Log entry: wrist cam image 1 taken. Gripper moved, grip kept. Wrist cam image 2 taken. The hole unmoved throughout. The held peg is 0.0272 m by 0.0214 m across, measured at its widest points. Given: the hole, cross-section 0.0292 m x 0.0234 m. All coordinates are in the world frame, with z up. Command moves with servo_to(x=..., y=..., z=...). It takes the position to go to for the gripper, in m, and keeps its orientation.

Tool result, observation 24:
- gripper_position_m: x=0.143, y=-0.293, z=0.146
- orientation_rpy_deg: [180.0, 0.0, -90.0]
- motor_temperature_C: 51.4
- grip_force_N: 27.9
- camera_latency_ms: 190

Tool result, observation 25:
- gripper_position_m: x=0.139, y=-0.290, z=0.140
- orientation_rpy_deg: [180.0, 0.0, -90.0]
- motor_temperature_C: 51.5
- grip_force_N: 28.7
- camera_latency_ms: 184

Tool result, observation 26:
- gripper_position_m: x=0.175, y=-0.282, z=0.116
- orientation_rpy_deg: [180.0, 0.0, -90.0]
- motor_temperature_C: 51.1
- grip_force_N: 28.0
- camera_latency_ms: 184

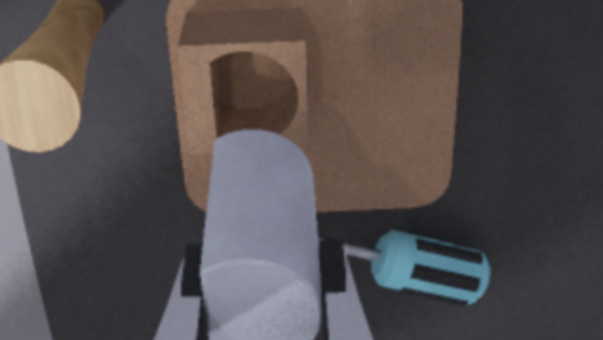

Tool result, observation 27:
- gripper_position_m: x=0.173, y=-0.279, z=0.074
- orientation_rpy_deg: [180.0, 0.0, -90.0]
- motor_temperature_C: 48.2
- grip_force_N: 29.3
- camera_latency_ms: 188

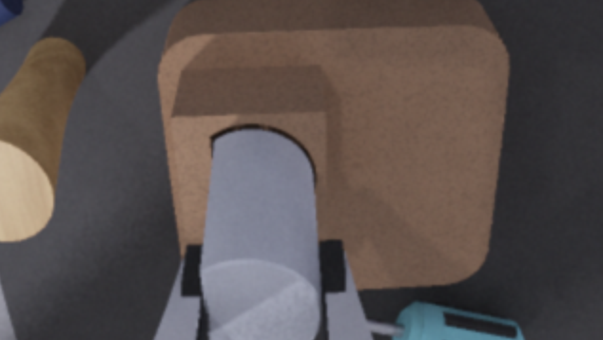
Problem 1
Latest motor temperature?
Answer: 48.2 C
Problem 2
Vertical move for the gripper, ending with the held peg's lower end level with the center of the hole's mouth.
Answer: servo_to(x=0.173, y=-0.279, z=0.074)
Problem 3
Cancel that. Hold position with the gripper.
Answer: servo_to(x=0.173, y=-0.279, z=0.074)
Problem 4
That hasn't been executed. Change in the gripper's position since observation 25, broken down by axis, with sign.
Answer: x=0.034, y=0.011, z=-0.066
